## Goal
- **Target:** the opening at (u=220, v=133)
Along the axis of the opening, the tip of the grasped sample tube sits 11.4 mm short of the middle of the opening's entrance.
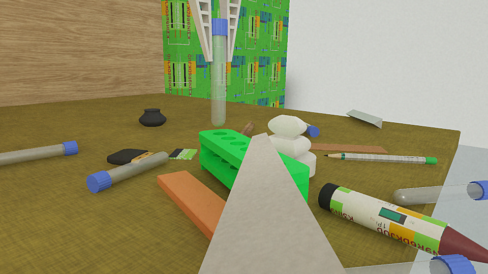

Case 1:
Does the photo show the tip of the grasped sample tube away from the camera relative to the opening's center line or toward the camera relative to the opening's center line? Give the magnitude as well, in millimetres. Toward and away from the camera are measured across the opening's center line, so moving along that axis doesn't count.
Can't tell exactly from this view: somewhere between 36.0 mm toward and 20.0 mm toward. I'd look again from closer, or from another side.

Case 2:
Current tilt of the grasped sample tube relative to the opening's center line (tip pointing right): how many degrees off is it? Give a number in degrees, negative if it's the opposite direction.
0.0
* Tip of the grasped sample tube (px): (218, 126)
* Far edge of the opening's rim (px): (219, 131)
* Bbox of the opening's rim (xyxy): [212, 131, 227, 135]
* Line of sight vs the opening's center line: 76.4°
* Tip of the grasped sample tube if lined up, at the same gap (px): (219, 120)
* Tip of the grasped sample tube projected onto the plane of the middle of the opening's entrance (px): (218, 139)
